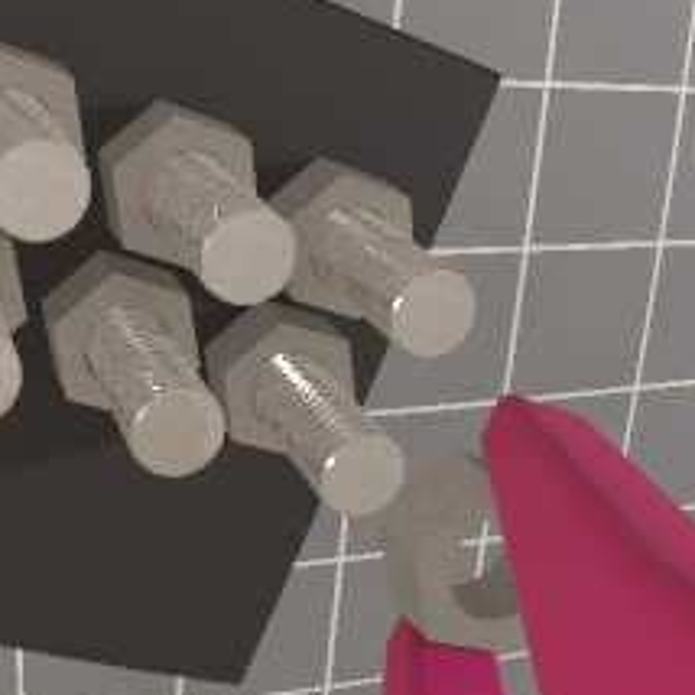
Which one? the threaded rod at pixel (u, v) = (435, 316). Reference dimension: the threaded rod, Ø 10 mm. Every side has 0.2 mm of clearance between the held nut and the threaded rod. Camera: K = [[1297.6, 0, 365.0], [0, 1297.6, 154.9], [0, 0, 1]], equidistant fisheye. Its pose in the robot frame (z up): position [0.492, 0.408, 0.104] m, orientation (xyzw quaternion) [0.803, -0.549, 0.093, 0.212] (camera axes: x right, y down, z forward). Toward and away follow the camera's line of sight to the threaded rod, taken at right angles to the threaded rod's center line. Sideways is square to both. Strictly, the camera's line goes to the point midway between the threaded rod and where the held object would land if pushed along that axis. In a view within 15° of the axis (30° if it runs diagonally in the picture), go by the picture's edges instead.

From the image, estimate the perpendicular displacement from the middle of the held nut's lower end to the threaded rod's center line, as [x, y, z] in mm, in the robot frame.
[16.1, 1.7, 0.0]

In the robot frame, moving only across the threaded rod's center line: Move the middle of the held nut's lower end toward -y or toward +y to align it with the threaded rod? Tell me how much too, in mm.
1.7 mm +y

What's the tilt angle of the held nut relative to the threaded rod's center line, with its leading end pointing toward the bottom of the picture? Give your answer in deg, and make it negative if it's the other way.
5.4

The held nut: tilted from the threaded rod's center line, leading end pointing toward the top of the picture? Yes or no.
no

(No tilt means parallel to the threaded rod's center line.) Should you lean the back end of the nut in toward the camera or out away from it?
away

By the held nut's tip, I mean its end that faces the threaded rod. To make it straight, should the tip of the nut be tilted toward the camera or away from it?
The tip should be tilted 6.6° toward the camera.

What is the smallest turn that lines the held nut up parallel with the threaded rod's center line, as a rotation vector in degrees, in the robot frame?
[4, -8, 0]

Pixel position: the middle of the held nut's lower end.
[460, 535]

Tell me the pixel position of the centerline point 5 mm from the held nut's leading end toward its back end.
[484, 554]

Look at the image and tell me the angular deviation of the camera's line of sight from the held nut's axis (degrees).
34.2

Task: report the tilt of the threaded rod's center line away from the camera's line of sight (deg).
33.4

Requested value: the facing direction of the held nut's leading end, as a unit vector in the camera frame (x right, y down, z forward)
[-0.37, -0.09, 0.92]

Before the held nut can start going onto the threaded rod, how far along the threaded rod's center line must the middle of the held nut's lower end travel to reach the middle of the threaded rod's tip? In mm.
17.2 mm

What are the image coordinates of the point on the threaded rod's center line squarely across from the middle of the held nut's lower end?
[515, 380]

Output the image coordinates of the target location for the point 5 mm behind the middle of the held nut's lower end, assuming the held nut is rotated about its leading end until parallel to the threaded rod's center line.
[484, 561]

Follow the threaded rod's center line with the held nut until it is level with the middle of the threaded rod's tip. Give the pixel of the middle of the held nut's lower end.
[388, 457]
